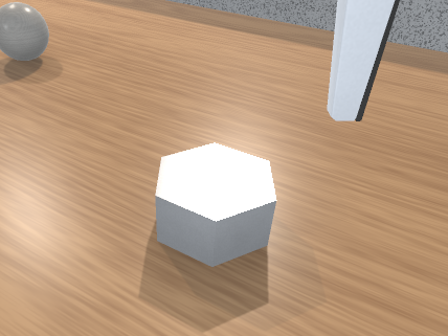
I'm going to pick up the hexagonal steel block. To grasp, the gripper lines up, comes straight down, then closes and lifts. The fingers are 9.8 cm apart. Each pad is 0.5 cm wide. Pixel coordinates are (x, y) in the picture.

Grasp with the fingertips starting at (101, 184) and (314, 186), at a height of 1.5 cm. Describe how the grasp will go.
It's held firmly, and lifts cleanly.
